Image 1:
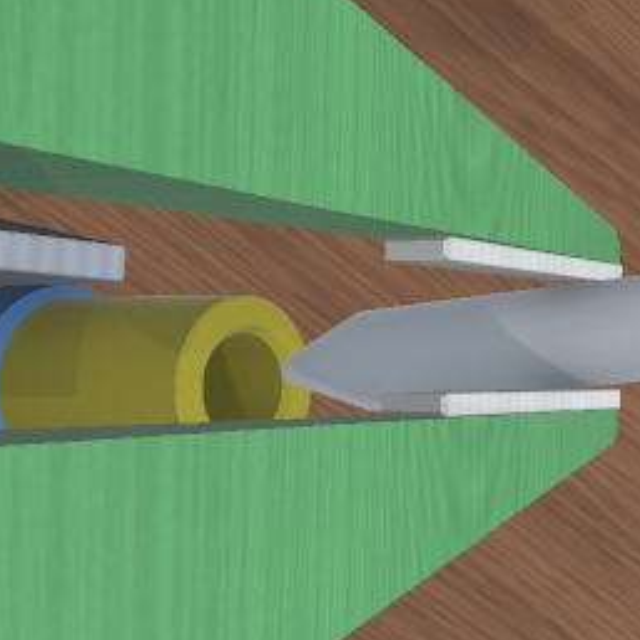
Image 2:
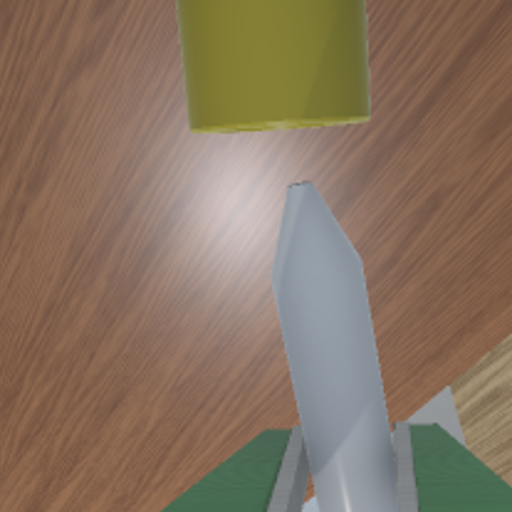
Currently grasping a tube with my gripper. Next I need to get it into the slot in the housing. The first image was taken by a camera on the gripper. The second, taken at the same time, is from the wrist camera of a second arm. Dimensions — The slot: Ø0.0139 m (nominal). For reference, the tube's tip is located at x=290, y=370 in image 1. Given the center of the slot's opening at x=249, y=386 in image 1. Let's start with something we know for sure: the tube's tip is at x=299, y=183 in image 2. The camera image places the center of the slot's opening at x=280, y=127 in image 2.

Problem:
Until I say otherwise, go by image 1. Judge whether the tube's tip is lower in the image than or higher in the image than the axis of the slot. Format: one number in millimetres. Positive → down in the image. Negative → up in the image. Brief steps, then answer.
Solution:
Tip at x=290, y=370, slot at x=249, y=386
Gap along the axis ≈ 7.2 mm
Pushed straight in, it lands at x=242, y=370
Its miss has a component of 16.6 px up in the image
Scale that way ≈ 7.87 px/mm
Offset = 16.6 / 7.87 = 2.1 mm
Answer: -2.1

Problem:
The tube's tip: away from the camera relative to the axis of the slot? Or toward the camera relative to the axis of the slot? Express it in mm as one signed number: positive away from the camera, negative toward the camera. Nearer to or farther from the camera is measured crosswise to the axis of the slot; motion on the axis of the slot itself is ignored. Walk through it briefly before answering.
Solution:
Image 1: tip at x=290, y=370, slot at x=249, y=386
Image 2: tip at x=299, y=183, slot at x=280, y=127
Let g be the gap along the axis, d the offset away from image 1's camera, and s the offset downward in image 1
s ≈ -2.1 mm
In image 1 it looks 4.6 mm out along the axis: 0.75 g + 0.66 d = 4.6
In image 2 it looks 7.2 mm out along the axis: 1.0 g + 0.03 d = 7.2
Solving: g = 7.2 mm, d = -1.3 mm
Answer: -1.3

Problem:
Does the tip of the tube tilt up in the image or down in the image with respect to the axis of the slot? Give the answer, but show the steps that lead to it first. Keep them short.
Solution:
Tip at x=290, y=370
30 mm back along its center line: x=509, y=344
If it were straight, that would be at x=503, y=372
The difference has a component of 28.5 px up in the image
At about 8.34 px/mm, that's 28.5 / 8.34 = 3.4 mm
Its rear end leans asin(3.4 / 30) = 7° that way, so its tip points down in the image
Answer: Down

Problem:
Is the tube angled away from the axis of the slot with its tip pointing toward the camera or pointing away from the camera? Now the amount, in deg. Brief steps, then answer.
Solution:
If it were straight, the tube would be seen about 50° from end-on
It's seen about 54° from end-on
Its rear end leans 54 - 50 = 4° away from the camera, so its tip points toward the camera
Answer: Toward, 4 degrees

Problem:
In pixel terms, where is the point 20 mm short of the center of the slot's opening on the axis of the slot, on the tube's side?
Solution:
x=385, y=388

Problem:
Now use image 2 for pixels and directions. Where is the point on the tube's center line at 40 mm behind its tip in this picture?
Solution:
x=351, y=459

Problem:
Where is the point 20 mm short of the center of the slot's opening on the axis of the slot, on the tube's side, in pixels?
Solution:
x=292, y=280

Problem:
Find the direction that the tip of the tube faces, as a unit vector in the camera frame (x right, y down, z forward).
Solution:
[-0.19, -0.93, -0.31]

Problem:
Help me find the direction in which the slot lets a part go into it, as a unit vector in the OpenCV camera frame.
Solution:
[-0.07, -0.96, -0.27]

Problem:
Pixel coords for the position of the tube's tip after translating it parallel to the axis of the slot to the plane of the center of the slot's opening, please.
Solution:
x=295, y=126
